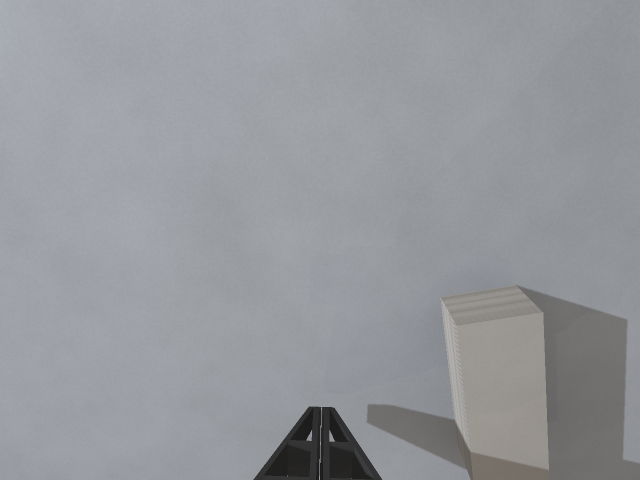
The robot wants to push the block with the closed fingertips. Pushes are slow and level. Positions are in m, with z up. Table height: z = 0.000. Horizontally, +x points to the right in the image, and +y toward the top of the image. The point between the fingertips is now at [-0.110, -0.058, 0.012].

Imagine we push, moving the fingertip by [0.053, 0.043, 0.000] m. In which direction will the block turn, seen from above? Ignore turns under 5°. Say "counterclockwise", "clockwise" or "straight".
clockwise
